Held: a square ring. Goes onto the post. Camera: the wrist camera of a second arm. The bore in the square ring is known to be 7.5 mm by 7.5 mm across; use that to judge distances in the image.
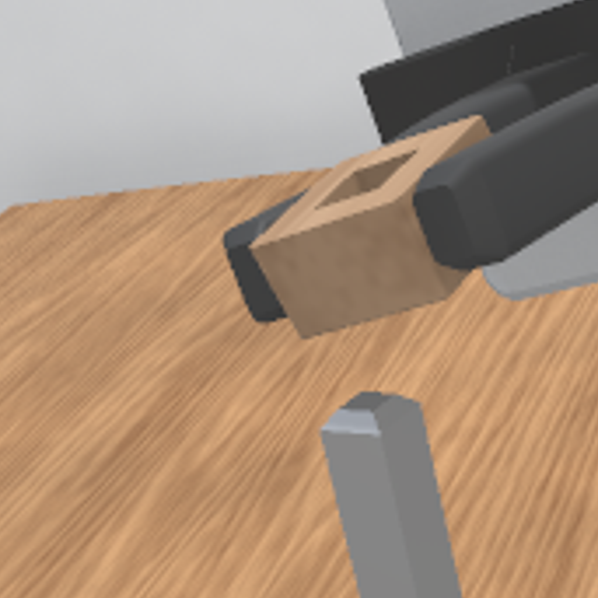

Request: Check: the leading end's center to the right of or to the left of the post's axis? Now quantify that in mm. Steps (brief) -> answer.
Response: Leading end at x=415, y=273, post at x=366, y=401
Gap along the axis ≈ 7.7 mm
Pushed straight on, it lands at x=431, y=355
Its miss has a component of 72.5 px to the right
Scale that way ≈ 11.65 px/mm
Offset = 72.5 / 11.65 = 6.2 mm
Final answer: Right, 6.2 mm
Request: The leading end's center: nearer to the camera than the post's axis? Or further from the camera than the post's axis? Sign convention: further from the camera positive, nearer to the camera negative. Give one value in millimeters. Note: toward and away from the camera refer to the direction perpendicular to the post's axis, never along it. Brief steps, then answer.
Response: Leading end at x=415, y=273, post at x=366, y=401
Gap along the axis ≈ 7.7 mm
Pushed straight on, it lands at x=431, y=355
Its miss has a component of 31.0 px further from the camera
Scale that way ≈ 4.34 px/mm
Offset = 31.0 / 4.34 = 7.1 mm
Final answer: 7.1
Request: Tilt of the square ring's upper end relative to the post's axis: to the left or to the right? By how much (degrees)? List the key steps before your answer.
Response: Leading end at x=415, y=273
10 mm back along its center line: x=362, y=173
If it were straight, that would be at x=394, y=163
The difference has a component of 33.4 px to the left
At about 11.87 px/mm, that's 33.4 / 11.87 = 2.8 mm
Its upper end leans asin(2.8 / 10) = 16° that way, so its leading end points to the right
Final answer: Left, 16°
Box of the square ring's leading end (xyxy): [298, 206, 531, 342]
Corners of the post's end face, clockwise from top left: x=338, y=409, x=361, y=391, x=395, y=393, x=372, y=411
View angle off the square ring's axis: 74°
